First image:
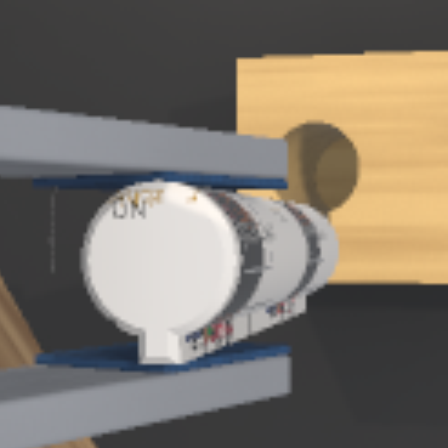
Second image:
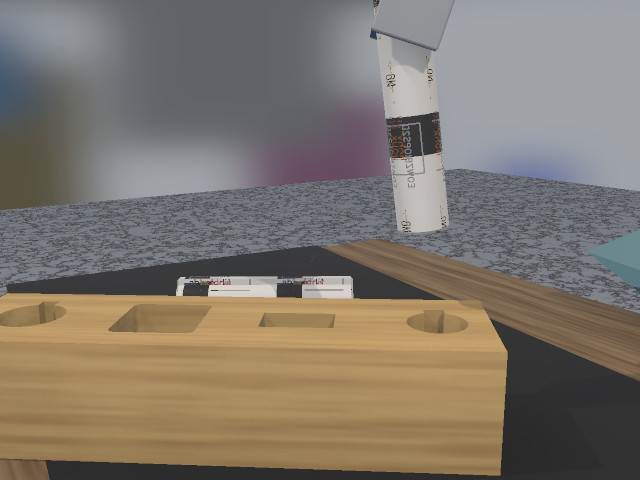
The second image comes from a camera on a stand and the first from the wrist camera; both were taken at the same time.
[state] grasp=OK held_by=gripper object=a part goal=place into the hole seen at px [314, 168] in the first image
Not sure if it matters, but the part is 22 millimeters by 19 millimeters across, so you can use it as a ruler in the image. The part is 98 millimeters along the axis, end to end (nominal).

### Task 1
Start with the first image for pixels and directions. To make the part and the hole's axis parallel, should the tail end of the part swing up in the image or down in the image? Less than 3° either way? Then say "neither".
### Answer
neither
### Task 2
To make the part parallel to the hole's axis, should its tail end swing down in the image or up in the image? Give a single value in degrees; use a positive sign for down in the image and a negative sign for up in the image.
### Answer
1
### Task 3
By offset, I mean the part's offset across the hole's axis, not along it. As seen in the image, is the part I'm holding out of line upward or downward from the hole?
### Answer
downward
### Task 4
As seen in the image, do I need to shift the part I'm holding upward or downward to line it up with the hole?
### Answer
upward
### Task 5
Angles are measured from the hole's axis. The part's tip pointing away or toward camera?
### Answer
away
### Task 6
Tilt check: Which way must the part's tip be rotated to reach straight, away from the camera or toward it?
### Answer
The tip must be rotated 7° toward the camera.
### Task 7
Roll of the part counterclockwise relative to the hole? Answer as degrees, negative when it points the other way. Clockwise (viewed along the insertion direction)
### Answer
1
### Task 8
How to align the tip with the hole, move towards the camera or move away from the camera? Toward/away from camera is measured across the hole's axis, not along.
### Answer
Away
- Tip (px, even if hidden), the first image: (294, 249)
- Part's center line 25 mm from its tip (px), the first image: (271, 251)
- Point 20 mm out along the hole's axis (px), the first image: (288, 163)
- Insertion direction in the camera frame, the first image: [0.24, -0.01, 0.97]
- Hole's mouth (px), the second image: (437, 322)
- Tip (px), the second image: (423, 229)
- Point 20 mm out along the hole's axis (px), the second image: (439, 268)
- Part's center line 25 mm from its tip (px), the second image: (416, 162)
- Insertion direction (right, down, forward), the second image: [0.01, 0.98, 0.22]
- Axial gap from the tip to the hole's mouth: 29.8 mm
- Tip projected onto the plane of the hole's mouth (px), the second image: (421, 306)
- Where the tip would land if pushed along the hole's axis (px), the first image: (331, 248)
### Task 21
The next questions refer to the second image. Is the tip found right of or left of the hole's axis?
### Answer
Left
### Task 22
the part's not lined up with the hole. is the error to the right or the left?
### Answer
to the left
